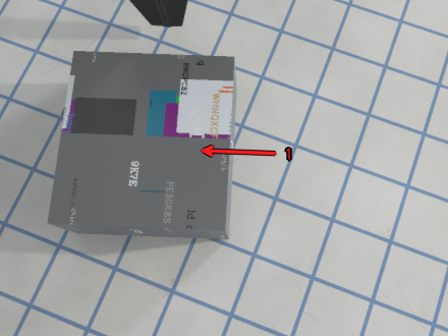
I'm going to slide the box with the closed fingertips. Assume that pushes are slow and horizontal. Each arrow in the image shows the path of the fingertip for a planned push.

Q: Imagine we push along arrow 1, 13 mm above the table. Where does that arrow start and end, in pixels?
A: From [274, 153] to [203, 150]

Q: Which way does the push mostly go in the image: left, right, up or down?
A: left

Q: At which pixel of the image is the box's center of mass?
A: [153, 147]

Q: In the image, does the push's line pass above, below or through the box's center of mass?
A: Through it

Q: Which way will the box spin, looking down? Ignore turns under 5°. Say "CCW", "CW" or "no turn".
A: no turn
